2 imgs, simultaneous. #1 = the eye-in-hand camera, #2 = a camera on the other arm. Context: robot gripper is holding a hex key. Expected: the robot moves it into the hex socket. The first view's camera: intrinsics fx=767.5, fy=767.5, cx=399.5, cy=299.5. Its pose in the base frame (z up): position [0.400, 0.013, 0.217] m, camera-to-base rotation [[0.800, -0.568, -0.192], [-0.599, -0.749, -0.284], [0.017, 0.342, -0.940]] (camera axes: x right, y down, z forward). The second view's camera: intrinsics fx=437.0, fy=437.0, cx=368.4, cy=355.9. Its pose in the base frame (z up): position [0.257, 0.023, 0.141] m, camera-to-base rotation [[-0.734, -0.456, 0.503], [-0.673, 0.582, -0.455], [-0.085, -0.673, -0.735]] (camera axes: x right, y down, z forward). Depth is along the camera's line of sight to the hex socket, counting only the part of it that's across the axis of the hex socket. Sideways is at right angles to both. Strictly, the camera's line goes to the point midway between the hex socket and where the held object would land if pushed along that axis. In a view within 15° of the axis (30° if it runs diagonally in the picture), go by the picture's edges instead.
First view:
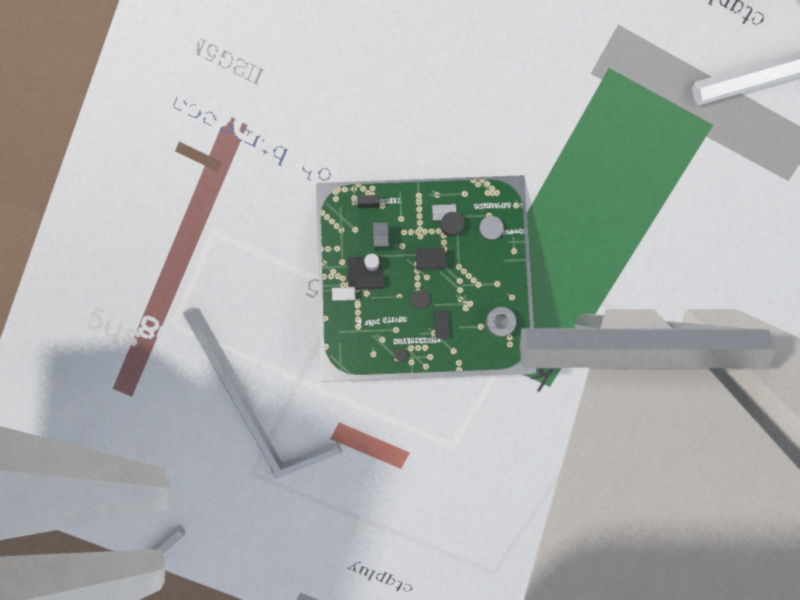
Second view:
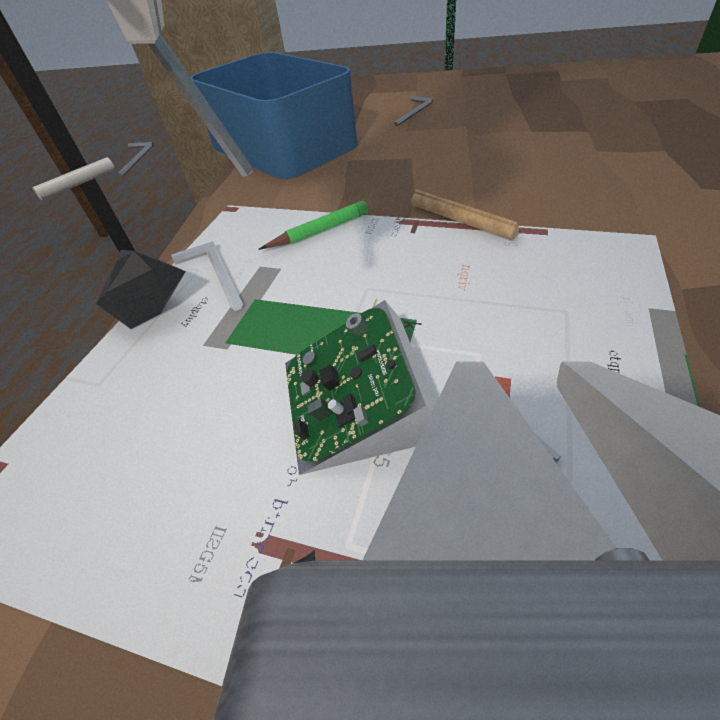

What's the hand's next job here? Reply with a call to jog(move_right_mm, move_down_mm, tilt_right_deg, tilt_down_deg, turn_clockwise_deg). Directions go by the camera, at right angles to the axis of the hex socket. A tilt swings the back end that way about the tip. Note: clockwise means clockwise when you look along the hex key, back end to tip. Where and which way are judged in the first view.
jog(-6.3, -8.0, 0, -7, -2)
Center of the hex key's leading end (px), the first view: [585, 324]
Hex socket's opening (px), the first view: [501, 321]
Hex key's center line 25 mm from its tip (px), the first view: [622, 329]
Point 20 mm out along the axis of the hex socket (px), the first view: [510, 314]
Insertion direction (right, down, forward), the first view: [0.00, 0.12, 0.99]
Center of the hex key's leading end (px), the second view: [248, 172]
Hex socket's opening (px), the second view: [353, 320]
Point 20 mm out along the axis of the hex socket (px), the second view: [329, 295]
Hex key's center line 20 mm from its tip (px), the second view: [210, 119]
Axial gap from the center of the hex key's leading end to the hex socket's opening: 80.3 mm
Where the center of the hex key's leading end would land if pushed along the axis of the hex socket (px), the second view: [365, 303]
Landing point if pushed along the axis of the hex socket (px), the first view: [522, 347]

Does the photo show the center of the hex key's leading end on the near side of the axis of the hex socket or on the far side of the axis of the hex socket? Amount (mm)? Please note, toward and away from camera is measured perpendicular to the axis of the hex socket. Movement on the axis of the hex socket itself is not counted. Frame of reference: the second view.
3.4 mm to the far side

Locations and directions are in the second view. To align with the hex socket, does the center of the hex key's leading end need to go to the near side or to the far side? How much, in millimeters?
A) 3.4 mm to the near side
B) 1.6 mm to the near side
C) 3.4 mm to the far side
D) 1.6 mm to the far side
A
